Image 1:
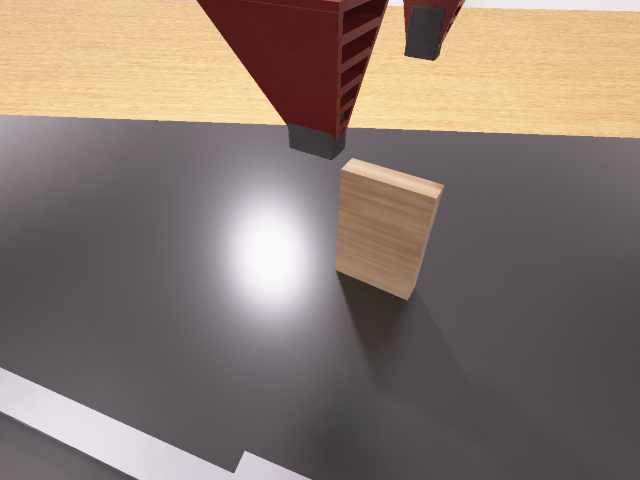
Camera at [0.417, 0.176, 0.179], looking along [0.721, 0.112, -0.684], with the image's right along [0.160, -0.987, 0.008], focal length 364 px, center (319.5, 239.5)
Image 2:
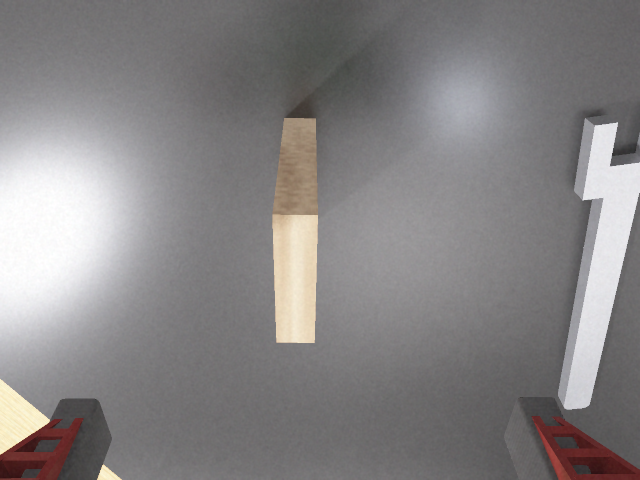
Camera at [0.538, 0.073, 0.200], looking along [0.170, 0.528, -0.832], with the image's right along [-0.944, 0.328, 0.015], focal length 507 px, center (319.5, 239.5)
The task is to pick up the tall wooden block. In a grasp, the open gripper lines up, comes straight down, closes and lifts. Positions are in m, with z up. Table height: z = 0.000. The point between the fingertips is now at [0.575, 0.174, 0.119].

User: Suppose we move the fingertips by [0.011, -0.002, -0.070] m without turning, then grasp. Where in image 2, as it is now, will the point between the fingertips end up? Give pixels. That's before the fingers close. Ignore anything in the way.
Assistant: [281, 260]

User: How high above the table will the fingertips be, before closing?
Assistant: 0.049 m

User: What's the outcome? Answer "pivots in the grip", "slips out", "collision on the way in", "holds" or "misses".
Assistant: holds

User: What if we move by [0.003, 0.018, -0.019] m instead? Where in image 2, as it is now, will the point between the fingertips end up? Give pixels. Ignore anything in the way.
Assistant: [319, 404]

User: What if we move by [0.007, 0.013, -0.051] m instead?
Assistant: [304, 320]

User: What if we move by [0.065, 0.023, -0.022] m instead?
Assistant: [150, 445]

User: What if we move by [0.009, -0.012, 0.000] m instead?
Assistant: [257, 396]

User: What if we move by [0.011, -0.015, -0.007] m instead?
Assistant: [248, 367]

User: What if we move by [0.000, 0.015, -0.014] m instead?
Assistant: [327, 408]

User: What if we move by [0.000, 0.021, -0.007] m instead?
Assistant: [334, 441]
